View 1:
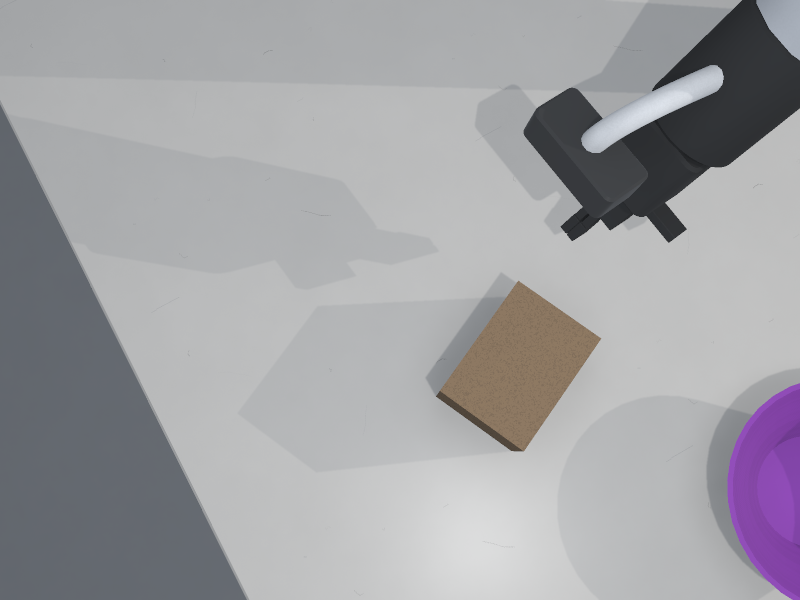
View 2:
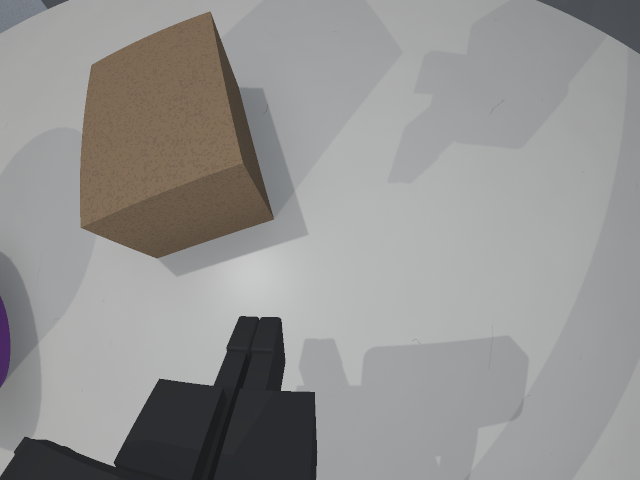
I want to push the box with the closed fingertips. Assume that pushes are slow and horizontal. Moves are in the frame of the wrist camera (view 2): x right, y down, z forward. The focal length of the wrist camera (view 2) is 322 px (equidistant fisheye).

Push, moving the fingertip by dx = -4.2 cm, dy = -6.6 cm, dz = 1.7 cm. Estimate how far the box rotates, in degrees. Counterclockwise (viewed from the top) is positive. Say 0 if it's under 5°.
0

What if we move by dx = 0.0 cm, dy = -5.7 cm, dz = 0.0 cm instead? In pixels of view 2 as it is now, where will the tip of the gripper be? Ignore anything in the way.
[262, 151]

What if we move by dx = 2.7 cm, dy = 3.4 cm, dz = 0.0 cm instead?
[351, 435]
